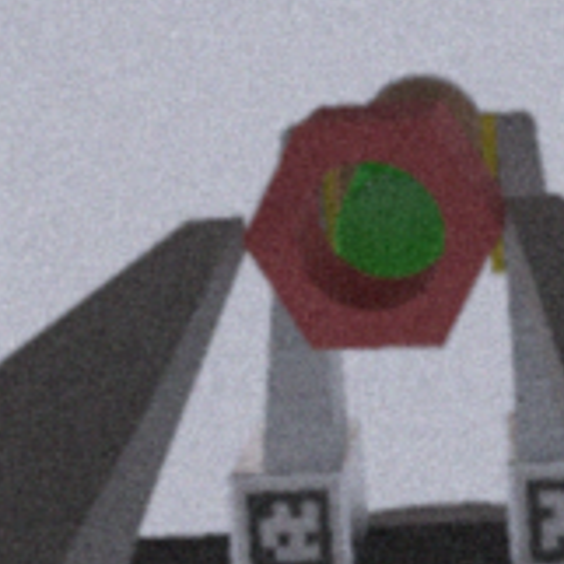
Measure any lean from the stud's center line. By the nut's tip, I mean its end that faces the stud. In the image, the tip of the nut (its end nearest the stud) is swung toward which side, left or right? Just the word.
right
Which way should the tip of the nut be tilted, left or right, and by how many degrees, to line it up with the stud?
Left, 4.8 degrees
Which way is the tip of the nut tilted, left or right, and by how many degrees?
Right, 4.8 degrees
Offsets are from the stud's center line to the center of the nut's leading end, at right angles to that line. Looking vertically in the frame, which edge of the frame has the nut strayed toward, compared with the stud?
The top edge
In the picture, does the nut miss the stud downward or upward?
It misses upward in the picture.
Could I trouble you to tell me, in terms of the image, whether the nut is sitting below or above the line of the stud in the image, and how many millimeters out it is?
Above, 5.4 mm
